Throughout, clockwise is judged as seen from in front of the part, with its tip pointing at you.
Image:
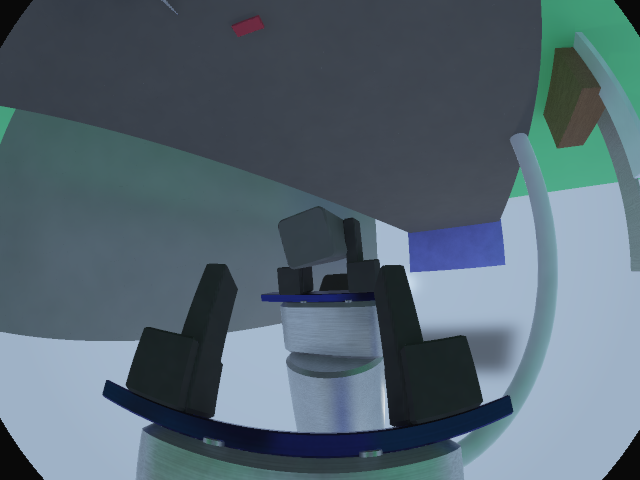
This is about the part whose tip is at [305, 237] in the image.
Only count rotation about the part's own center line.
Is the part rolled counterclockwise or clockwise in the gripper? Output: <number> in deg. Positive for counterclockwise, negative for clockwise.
11
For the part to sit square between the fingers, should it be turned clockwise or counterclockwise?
Clockwise
